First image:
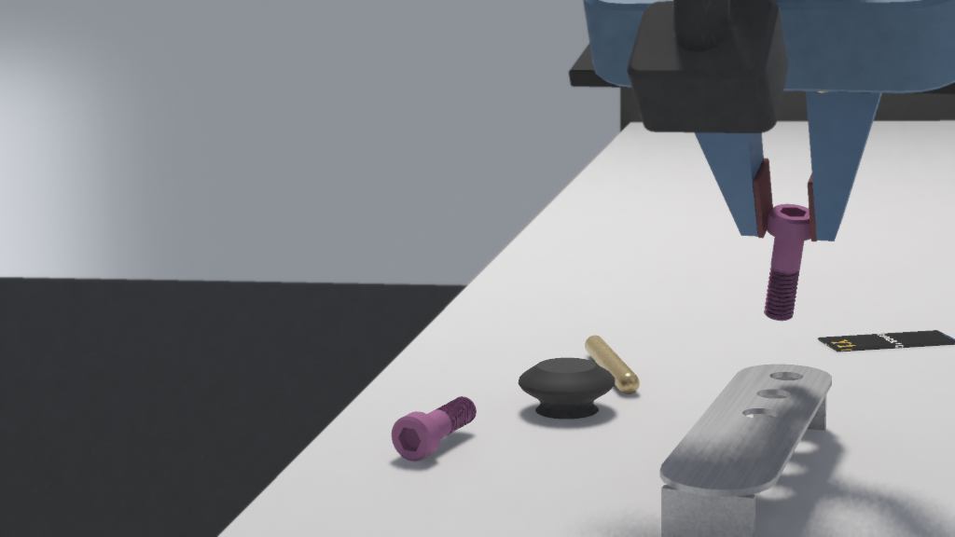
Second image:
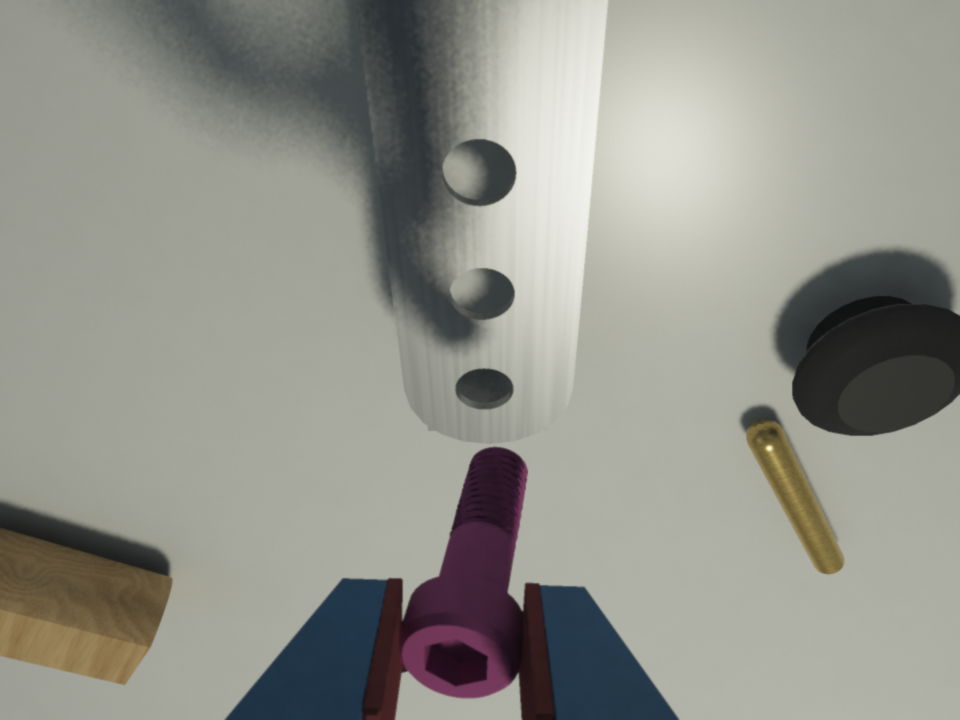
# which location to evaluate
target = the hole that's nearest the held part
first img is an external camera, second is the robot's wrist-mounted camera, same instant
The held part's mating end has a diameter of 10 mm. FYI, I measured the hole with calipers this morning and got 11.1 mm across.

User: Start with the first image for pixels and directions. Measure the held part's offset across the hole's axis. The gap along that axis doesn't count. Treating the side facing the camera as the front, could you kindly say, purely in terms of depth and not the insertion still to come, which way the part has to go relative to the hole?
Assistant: Toward the back
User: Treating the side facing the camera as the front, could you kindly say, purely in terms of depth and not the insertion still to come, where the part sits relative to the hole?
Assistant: In front of it
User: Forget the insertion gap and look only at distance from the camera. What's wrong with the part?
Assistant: Too close to the camera.
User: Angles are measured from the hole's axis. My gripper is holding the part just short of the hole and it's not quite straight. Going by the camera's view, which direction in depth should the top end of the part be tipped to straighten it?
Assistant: Away from the camera
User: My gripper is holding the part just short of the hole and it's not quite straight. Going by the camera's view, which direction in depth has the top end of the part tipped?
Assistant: Toward the camera
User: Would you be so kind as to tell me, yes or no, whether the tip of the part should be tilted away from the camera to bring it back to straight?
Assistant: No
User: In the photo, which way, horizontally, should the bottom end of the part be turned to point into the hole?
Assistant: Right
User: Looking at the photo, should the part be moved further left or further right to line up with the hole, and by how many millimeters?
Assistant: Further right, 3.0 mm
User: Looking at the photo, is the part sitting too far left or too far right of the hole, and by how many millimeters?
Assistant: Too far left, 3.0 mm
